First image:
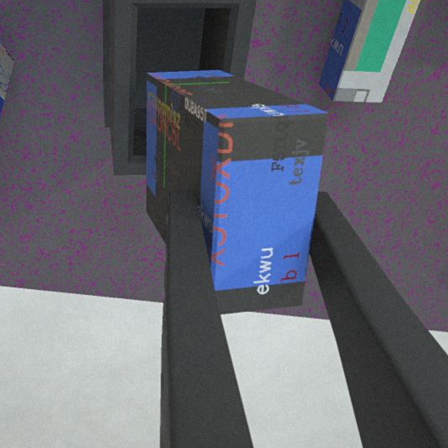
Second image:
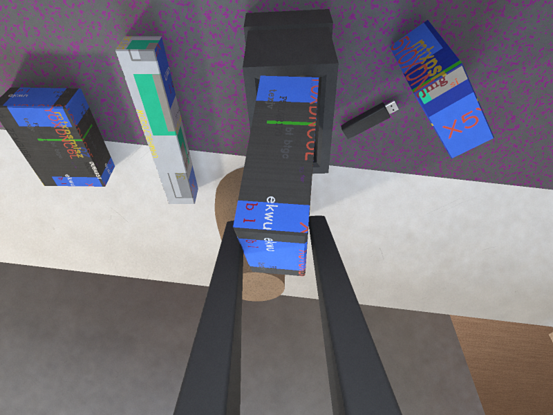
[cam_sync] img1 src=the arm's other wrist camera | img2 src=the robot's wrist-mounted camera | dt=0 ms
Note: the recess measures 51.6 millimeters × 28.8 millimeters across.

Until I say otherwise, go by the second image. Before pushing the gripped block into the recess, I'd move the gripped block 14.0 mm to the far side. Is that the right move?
Not yet. Swing the gripped block's rear end 7° right and 14° to the near side, pivoting on its leading end. Then make that move, and slide it straight in.
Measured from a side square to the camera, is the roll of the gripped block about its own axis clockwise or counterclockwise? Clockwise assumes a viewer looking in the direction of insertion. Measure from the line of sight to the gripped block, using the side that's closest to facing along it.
Counterclockwise
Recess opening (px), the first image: (178, 90)
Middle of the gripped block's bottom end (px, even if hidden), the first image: (180, 143)
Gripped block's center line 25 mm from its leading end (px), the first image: (203, 164)
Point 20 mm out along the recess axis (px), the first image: (187, 118)
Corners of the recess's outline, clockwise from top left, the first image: (138, 9), (232, 10), (212, 157), (133, 158)
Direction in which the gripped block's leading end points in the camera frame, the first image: [-0.18, -0.40, 0.90]
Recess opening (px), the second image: (291, 127)
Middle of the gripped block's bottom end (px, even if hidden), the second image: (290, 115)
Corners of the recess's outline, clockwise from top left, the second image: (259, 81), (321, 79), (317, 164), (266, 166)
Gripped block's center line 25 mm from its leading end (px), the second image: (285, 159)
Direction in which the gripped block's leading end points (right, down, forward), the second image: [0.11, -0.89, 0.45]
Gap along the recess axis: 10.3 mm
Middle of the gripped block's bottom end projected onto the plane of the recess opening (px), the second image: (290, 103)
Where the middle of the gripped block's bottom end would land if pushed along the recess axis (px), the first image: (176, 128)
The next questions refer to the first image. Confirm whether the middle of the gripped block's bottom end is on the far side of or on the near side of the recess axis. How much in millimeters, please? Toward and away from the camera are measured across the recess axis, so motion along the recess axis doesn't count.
13.3 mm to the far side
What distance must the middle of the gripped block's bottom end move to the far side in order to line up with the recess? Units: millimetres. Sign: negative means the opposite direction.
-13.3
